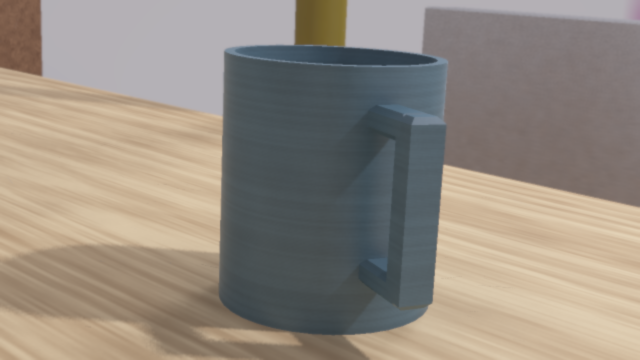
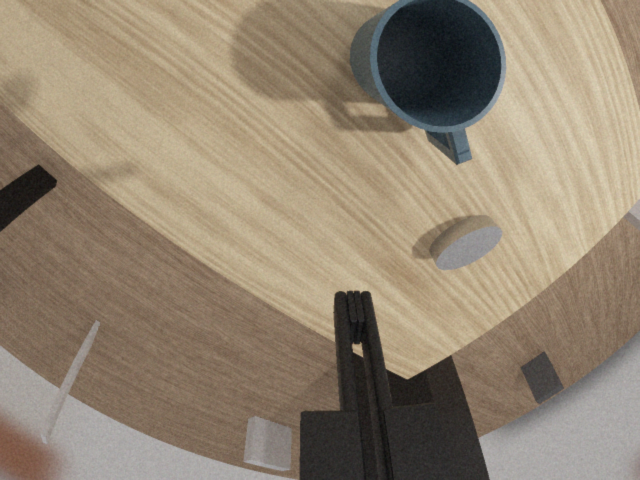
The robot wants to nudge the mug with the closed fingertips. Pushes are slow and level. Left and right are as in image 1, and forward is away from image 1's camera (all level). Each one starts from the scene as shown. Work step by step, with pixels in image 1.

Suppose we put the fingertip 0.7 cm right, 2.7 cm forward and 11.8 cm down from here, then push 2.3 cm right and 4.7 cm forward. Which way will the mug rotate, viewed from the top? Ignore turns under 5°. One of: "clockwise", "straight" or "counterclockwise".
Center of mass: (335, 199)
Path: (170, 187) to (257, 160)
Looking along the push, its line passes 2.4 cm left of the center of mass.
Pushing on the left turns it clockwise.
Answer: clockwise

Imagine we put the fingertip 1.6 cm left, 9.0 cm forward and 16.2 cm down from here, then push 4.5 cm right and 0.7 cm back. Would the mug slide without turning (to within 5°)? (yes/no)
Center of mass: (335, 199)
Path: (136, 259) to (251, 271)
The line of the push goes through the center of mass.
That leaves almost no lever to turn it.
Answer: yes
